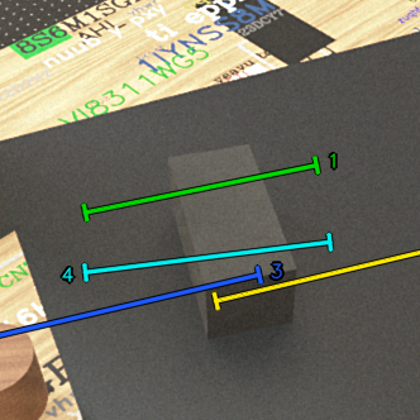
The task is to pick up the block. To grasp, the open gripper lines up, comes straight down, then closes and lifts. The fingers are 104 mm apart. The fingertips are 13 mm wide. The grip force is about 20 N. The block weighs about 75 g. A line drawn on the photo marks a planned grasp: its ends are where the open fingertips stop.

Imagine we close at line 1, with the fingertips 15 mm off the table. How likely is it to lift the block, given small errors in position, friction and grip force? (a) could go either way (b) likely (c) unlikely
b
